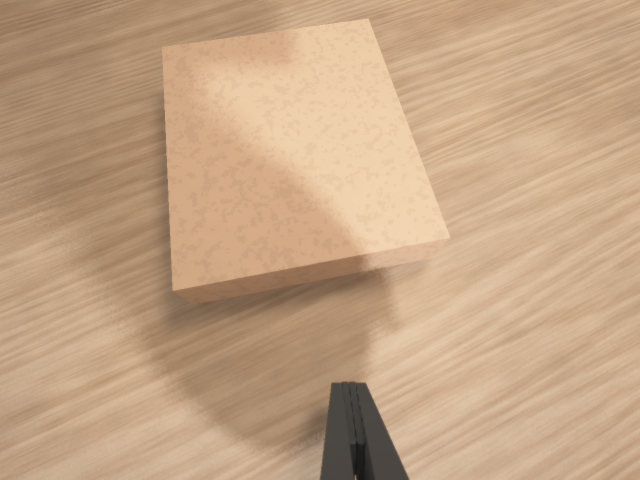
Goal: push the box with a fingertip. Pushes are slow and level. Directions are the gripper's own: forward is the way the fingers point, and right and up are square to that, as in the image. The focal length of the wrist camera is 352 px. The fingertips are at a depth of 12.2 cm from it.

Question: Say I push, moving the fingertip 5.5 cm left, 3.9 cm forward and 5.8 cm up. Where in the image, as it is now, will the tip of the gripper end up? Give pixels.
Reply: (211, 215)

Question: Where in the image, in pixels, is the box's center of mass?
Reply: (290, 147)

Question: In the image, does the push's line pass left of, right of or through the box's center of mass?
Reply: Left of it

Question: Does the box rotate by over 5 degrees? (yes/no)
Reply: yes

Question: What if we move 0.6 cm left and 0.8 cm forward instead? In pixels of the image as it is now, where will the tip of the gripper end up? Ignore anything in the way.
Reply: (329, 383)

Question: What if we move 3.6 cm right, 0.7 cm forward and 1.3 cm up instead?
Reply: (446, 351)
